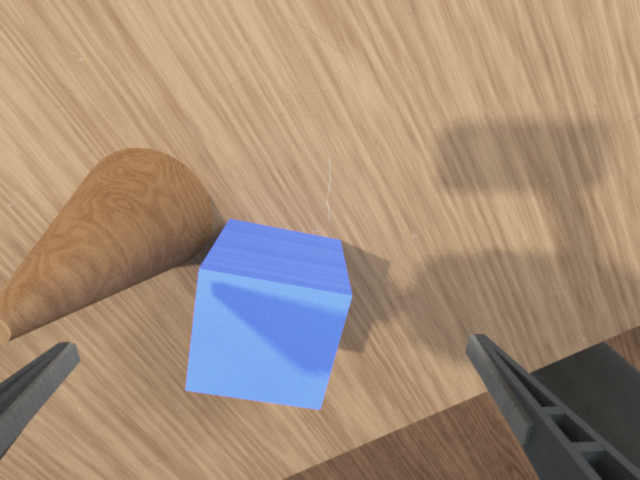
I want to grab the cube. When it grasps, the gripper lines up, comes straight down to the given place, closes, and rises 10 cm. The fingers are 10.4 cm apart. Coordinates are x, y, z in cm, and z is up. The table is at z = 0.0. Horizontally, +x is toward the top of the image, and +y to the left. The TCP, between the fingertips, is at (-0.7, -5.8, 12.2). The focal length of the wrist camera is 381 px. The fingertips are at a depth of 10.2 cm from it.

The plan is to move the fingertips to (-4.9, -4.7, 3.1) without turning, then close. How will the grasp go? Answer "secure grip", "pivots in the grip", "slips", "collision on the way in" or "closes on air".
secure grip
